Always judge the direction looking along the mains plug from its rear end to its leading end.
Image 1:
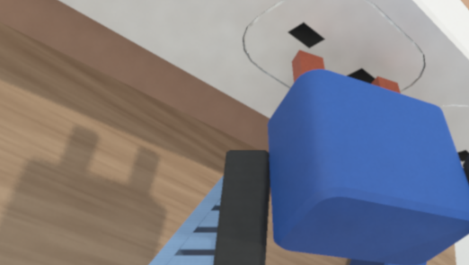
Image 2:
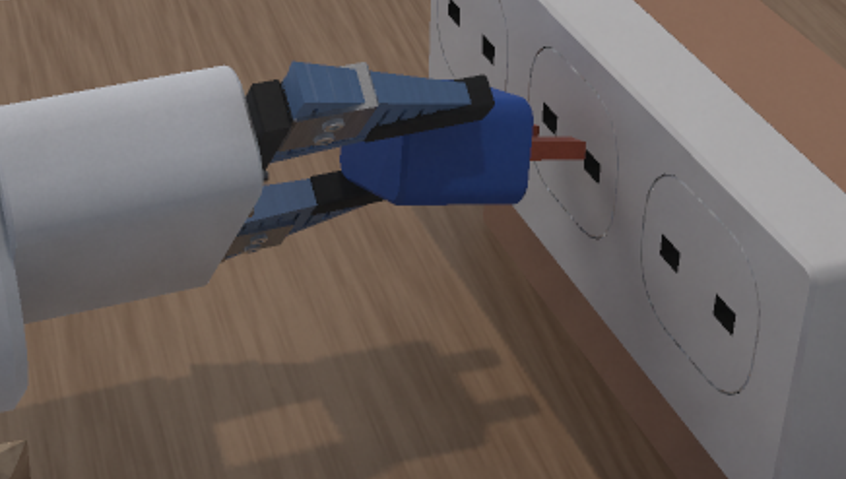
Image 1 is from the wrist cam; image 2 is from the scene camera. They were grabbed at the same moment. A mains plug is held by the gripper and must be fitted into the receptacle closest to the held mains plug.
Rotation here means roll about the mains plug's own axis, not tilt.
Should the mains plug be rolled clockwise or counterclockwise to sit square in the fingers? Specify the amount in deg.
29° counterclockwise

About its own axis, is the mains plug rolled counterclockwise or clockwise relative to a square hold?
clockwise
